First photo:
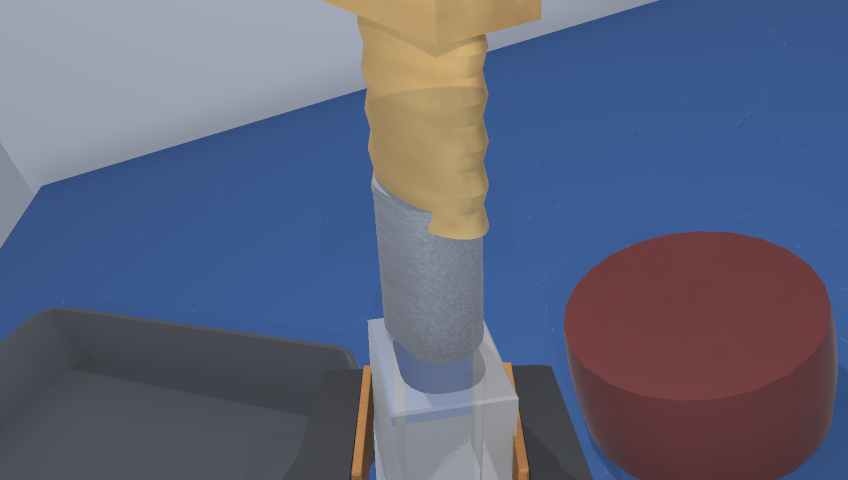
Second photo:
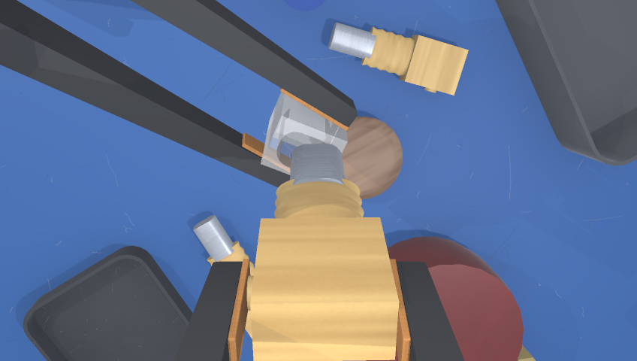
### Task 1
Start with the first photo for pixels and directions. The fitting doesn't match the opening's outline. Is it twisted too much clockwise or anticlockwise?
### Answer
anticlockwise

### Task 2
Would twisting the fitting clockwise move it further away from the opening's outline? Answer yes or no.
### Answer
No

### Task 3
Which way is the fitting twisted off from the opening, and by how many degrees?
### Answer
Counterclockwise, 23°

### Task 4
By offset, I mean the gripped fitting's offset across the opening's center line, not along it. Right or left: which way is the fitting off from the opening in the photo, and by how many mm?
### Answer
Left, 1 mm

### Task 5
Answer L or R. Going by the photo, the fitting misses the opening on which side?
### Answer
L

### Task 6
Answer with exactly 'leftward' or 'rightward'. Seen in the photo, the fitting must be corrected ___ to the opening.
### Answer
rightward

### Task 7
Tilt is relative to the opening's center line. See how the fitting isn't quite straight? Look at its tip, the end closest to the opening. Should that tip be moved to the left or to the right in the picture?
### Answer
Left

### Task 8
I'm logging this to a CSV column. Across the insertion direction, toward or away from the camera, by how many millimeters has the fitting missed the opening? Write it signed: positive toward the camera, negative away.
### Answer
-5

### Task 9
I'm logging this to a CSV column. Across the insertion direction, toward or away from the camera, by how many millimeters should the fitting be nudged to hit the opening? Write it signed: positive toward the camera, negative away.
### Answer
5
